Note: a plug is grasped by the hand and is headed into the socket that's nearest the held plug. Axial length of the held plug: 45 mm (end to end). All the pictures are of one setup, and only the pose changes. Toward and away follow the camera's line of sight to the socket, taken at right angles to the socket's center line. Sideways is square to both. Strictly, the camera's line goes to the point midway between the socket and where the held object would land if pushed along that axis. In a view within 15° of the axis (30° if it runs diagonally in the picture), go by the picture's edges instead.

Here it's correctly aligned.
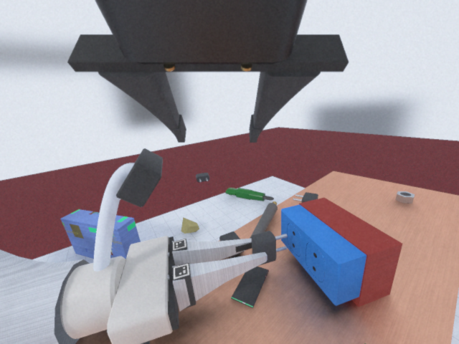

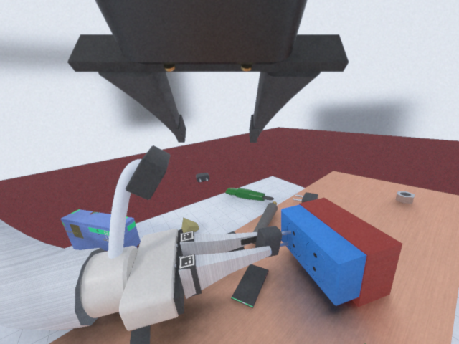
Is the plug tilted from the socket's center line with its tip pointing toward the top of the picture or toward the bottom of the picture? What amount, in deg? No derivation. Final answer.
4° down

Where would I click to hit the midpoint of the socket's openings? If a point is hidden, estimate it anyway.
(293, 239)

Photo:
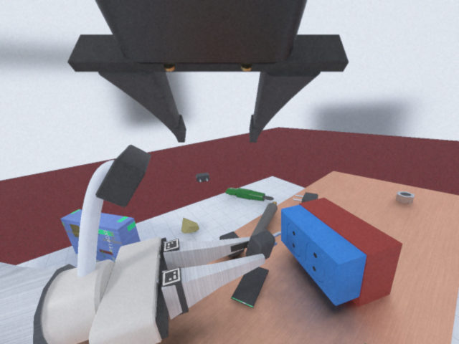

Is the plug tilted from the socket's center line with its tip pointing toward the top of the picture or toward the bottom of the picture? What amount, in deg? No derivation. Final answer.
9° up

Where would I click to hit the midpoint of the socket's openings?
(293, 239)

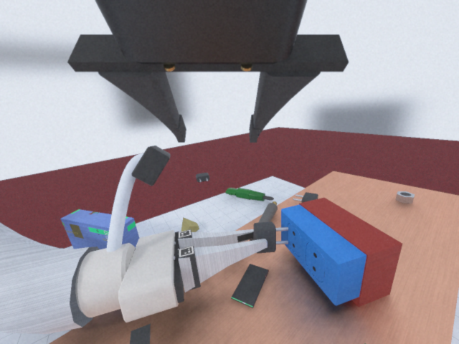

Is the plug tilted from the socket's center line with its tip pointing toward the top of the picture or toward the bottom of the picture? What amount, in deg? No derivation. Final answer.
10° down

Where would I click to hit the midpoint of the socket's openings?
(293, 239)

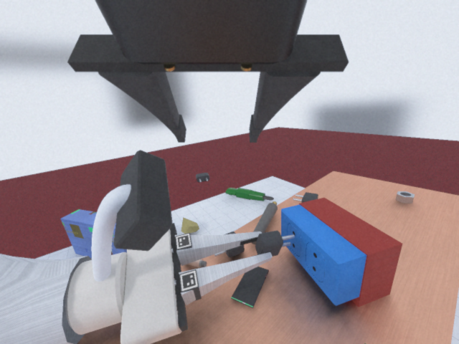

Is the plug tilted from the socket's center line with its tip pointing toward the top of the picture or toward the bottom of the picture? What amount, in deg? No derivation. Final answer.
4° down

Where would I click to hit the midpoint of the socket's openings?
(293, 239)

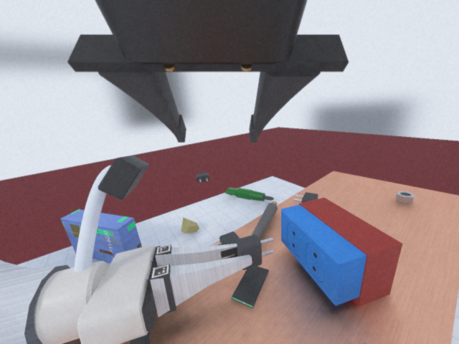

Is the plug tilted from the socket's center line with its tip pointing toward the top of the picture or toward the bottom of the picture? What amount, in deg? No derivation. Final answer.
0°

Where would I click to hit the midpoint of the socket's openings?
(293, 239)

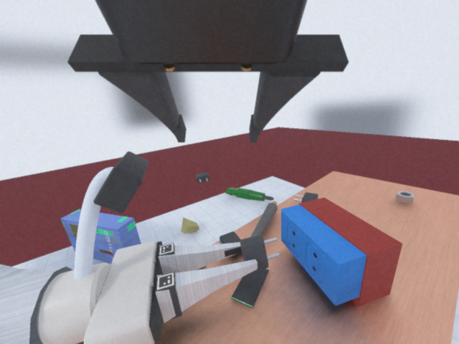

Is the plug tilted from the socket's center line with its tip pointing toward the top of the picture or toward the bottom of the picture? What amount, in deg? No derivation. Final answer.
0°

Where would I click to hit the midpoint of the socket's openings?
(293, 239)

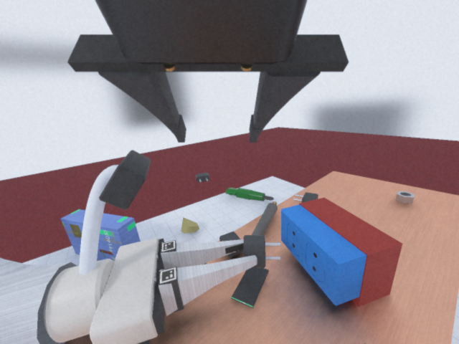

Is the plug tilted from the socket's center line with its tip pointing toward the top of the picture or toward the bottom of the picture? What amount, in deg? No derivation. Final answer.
15° down

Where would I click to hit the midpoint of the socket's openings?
(293, 239)
